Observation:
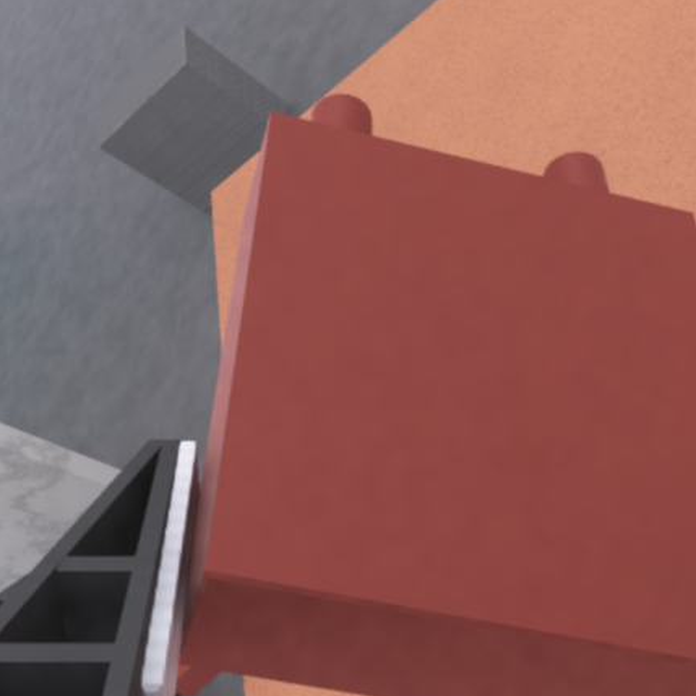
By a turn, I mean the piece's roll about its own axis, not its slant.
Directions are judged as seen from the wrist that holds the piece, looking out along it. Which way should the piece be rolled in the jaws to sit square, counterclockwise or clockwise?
counterclockwise
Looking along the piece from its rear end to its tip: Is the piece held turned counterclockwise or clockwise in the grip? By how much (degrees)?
13° clockwise
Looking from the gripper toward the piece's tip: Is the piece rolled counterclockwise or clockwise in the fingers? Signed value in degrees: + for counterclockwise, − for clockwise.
-13
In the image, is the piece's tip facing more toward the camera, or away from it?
away
